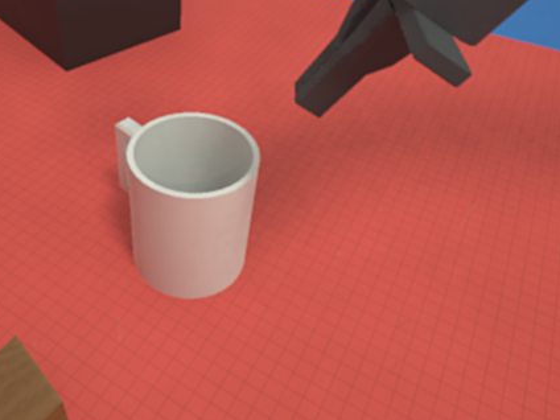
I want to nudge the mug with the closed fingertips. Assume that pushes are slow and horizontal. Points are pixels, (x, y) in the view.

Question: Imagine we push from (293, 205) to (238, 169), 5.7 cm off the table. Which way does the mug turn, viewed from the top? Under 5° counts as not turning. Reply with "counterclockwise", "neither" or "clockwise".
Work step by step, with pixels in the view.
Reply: In the view, it goes mostly left.
The center of mass is at (183, 207). Projected to the push's height, it's at (184, 187).
The push's line passes above the center of mass.
Pushing left, above the center of mass, turns it counterclockwise.
Answer: counterclockwise
